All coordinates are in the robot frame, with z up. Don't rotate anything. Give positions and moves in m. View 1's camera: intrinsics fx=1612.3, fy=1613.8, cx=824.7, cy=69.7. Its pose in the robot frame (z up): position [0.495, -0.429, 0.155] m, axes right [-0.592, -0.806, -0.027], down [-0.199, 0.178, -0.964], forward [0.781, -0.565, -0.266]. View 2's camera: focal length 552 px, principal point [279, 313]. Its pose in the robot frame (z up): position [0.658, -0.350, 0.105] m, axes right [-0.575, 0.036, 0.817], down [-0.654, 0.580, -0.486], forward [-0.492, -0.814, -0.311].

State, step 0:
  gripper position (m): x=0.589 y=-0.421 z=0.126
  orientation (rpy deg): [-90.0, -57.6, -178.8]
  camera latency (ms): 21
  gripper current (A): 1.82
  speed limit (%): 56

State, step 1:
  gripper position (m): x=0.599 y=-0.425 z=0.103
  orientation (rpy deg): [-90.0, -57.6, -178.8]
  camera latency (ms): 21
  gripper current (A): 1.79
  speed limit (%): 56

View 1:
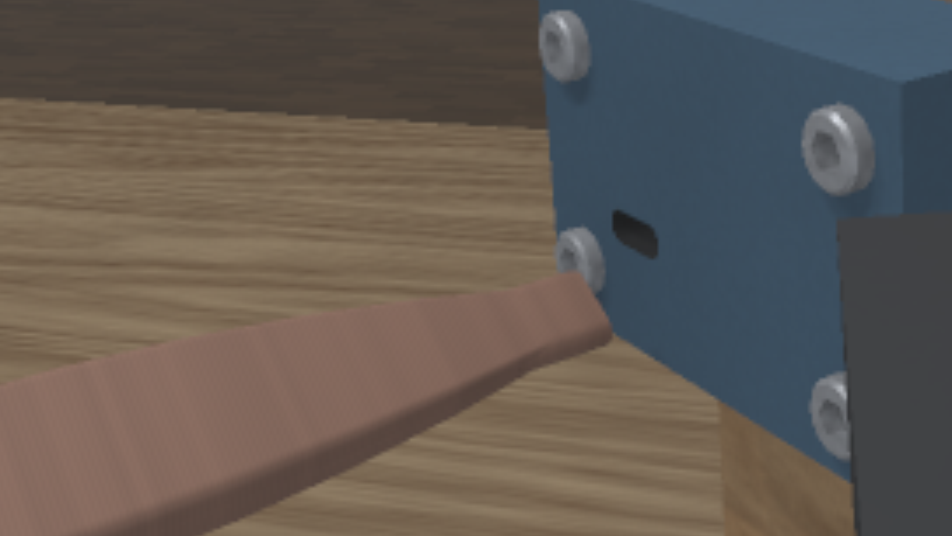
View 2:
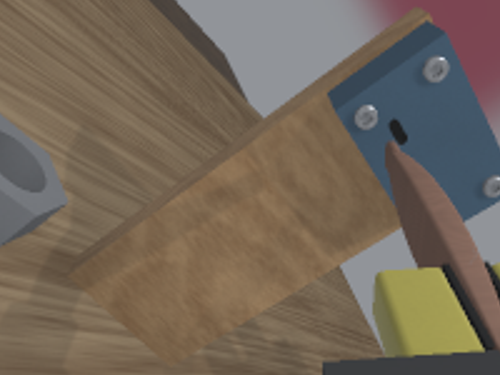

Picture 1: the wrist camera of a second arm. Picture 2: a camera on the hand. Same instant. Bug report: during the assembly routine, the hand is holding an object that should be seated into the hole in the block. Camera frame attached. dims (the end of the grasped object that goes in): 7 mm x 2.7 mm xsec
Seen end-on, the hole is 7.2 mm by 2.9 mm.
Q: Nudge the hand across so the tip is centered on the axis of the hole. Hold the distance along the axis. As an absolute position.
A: x=0.601 y=-0.425 z=0.107
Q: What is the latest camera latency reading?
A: 21 ms
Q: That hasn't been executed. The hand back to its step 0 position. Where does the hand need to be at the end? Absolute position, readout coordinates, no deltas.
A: x=0.589 y=-0.421 z=0.126
